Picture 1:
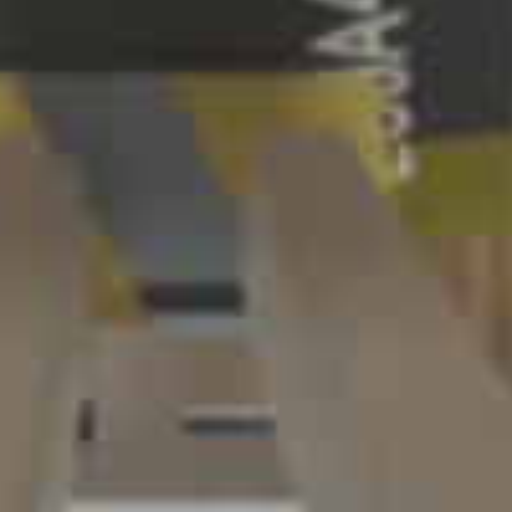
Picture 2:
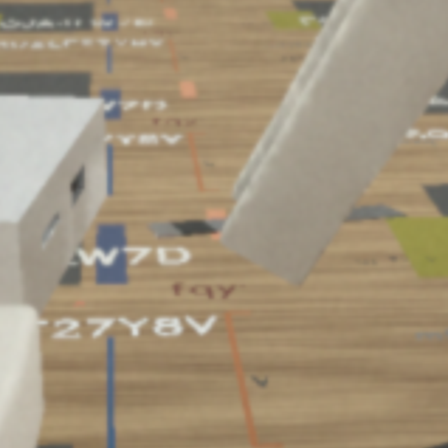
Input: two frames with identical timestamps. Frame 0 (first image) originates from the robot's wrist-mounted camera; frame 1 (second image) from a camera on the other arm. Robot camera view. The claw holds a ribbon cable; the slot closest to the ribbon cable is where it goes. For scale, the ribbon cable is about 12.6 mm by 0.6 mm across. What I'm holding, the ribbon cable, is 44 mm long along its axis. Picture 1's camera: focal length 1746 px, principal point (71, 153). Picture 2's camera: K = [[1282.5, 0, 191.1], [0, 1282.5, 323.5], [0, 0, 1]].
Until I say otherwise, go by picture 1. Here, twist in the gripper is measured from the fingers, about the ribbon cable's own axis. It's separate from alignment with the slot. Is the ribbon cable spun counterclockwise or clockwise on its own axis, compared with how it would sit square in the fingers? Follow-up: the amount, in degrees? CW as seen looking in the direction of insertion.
11° clockwise
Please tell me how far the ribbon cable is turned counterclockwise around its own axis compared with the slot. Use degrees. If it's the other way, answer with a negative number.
-11
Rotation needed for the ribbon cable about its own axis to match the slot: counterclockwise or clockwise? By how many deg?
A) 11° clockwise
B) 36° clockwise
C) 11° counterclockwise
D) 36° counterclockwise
C
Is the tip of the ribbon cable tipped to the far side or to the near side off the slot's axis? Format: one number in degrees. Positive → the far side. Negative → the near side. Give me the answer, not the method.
5
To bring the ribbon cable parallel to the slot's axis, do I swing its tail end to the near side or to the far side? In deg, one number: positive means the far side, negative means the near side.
5
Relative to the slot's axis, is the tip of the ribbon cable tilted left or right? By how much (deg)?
17° right
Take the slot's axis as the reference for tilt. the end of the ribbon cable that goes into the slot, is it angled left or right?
right
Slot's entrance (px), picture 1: (252, 422)
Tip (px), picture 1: (222, 331)
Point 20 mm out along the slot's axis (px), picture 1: (270, 327)
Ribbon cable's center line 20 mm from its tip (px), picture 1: (168, 229)
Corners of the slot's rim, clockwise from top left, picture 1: (185, 413), (318, 413), (320, 430), (185, 430)
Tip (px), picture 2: (152, 231)
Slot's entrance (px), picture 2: (51, 227)
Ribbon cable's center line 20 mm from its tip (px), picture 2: (264, 221)
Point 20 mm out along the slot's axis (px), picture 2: (167, 232)
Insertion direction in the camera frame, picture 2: [-0.99, -0.05, 0.11]
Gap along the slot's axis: 0.0167 m
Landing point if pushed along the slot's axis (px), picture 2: (57, 227)
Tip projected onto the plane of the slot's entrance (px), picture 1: (210, 409)
